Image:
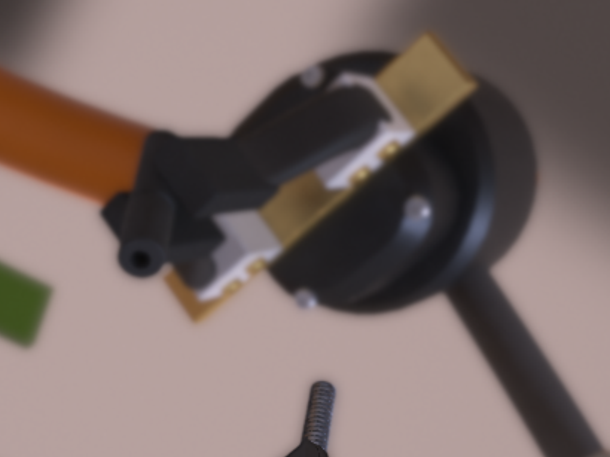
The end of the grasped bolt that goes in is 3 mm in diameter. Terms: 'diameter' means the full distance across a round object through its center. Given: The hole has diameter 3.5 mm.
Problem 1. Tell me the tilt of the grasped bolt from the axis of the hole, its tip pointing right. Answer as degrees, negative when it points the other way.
+8

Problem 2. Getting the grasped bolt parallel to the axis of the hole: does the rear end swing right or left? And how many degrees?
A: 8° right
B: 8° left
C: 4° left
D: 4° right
A

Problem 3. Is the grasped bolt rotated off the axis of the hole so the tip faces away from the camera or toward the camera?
toward

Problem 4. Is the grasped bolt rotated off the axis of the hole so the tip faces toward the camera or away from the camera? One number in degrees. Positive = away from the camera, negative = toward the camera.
-4

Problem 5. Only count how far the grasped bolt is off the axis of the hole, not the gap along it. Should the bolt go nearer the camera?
No

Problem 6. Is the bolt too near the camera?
Yes

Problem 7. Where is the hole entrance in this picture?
(140, 259)

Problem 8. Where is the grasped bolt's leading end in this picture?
(323, 389)

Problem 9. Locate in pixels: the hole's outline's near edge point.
(140, 250)

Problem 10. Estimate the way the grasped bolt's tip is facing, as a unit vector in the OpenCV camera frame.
[0.25, -0.64, 0.73]

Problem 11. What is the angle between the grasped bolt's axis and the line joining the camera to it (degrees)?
43

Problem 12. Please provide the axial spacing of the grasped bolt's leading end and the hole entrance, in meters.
0.0525

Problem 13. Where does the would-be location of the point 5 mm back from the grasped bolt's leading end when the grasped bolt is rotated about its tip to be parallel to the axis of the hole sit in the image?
(325, 420)

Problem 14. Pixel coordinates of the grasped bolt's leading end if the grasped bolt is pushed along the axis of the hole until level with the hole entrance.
(310, 157)

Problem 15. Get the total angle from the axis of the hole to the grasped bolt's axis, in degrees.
9
